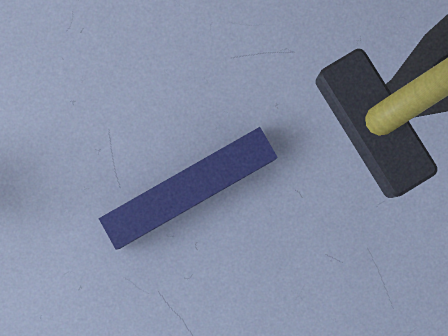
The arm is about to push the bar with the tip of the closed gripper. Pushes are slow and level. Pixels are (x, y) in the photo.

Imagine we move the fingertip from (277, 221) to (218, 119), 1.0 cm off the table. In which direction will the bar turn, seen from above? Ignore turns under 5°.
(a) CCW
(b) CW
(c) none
a
